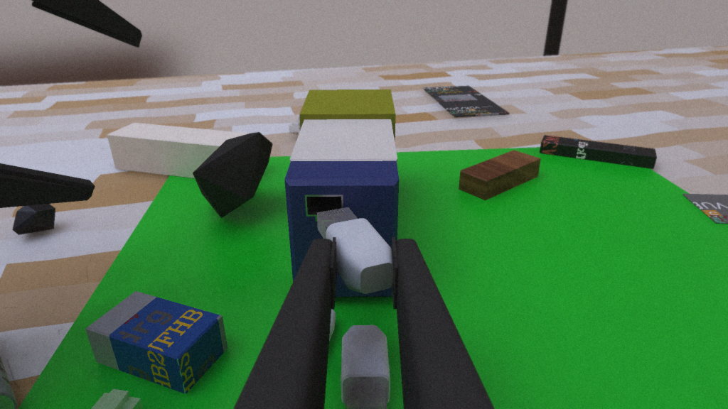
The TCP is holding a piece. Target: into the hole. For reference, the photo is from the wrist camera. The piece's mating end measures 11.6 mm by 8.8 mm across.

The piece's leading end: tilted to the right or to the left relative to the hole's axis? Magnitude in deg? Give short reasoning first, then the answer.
Leading end at (332, 217)
30 mm back along its center line: (364, 260)
If it were straight, that would be at (327, 265)
The difference has a component of 36.3 px to the right
At about 3.32 px/mm, that's 36.3 / 3.32 = 10.9 mm
Its tail end leans asin(10.9 / 30) = 21° that way, so its leading end points to the left
=> Left, 21°
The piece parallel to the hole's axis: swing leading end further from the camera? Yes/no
No
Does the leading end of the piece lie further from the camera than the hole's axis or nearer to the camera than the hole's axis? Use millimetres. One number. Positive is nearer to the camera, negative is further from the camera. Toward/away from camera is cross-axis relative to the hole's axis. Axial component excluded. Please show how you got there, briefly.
Leading end at (332, 217), hole at (324, 205)
Gap along the axis ≈ 3.4 mm
Pushed straight in, it lands at (333, 213)
Its miss has a component of 6.4 px further from the camera
Scale that way ≈ 2.48 px/mm
Offset = 6.4 / 2.48 = 2.6 mm
=> -2.6
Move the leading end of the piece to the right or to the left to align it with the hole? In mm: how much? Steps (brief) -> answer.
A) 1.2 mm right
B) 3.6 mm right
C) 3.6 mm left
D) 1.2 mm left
Leading end at (332, 217), hole at (324, 205)
Gap along the axis ≈ 3.4 mm
Pushed straight in, it lands at (333, 213)
Its miss has a component of 10.0 px to the right
Scale that way ≈ 2.8 px/mm
Offset = 10.0 / 2.8 = 3.6 mm
=> C
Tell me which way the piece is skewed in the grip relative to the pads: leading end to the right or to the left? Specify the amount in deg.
Left, 22°
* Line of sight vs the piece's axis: 33°
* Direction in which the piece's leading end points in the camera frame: [-0.37, -0.41, 0.83]
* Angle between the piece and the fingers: 22°
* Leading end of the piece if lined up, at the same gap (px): (323, 210)
